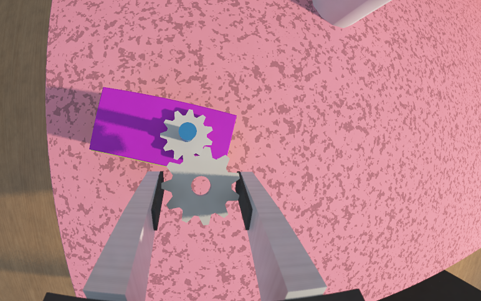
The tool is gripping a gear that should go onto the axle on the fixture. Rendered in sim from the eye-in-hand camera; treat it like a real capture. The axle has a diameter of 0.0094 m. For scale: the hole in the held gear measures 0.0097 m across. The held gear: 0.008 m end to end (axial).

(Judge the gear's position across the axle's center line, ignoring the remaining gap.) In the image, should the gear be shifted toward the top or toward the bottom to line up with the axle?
Toward the top

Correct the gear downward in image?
No

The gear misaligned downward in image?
Yes

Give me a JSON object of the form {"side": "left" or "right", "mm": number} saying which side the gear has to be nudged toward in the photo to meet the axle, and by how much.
{"side": "left", "mm": 6.5}

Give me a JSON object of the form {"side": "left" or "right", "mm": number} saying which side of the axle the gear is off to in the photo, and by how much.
{"side": "right", "mm": 6.5}
